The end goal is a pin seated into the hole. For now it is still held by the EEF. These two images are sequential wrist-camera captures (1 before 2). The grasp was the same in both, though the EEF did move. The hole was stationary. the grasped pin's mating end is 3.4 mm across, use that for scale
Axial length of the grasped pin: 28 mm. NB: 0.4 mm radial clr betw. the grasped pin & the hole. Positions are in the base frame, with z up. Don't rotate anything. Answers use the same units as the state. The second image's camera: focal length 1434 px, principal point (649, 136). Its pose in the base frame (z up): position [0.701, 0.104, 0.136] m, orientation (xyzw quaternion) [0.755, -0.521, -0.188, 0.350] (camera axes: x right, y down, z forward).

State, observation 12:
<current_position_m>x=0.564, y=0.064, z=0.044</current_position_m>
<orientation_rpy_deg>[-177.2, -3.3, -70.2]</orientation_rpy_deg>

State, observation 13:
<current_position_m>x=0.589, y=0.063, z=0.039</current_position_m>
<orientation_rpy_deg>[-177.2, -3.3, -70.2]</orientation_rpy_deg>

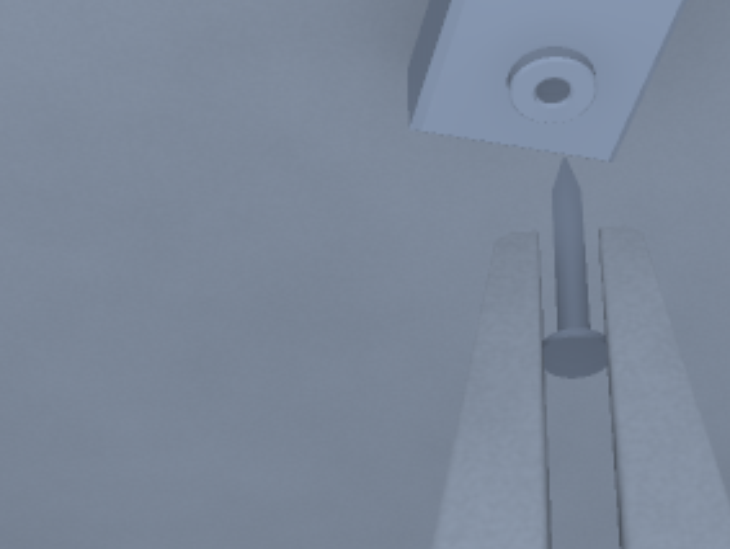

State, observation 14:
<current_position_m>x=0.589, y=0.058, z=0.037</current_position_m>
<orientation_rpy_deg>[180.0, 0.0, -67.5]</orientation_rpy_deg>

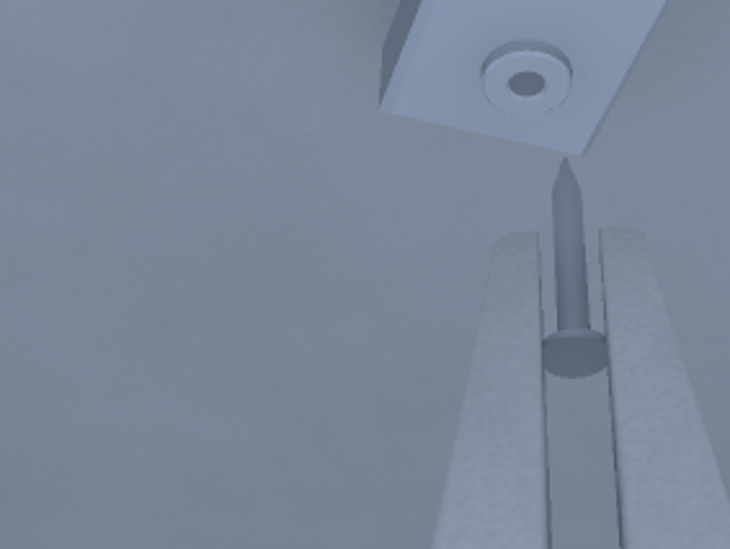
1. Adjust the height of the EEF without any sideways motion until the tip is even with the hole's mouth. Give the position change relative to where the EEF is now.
x=0.000, y=0.000, z=-0.008
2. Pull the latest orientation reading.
[180.0, 0.0, -67.5]
